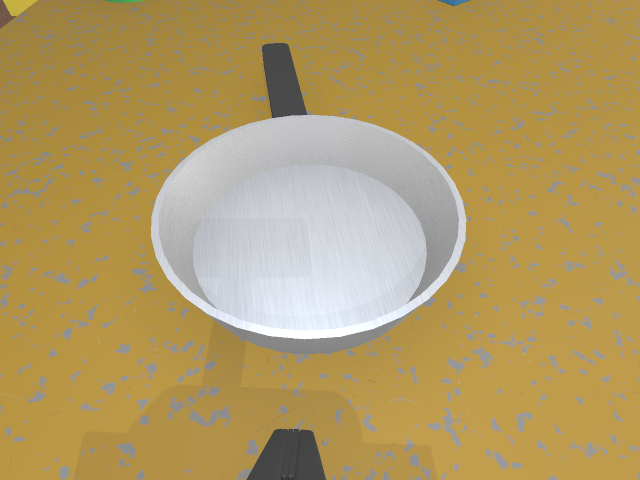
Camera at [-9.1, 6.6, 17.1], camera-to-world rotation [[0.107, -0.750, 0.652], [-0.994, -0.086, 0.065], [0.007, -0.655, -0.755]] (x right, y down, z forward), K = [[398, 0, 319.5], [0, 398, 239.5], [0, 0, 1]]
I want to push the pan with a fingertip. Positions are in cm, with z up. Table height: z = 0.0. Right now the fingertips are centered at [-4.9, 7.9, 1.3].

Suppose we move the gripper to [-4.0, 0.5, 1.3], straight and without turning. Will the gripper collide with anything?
No

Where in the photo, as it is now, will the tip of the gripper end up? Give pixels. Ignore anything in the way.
[495, 430]

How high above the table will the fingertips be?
1.3 cm

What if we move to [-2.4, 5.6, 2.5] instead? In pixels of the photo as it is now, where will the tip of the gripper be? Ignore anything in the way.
[362, 361]

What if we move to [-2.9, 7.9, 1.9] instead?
[301, 372]
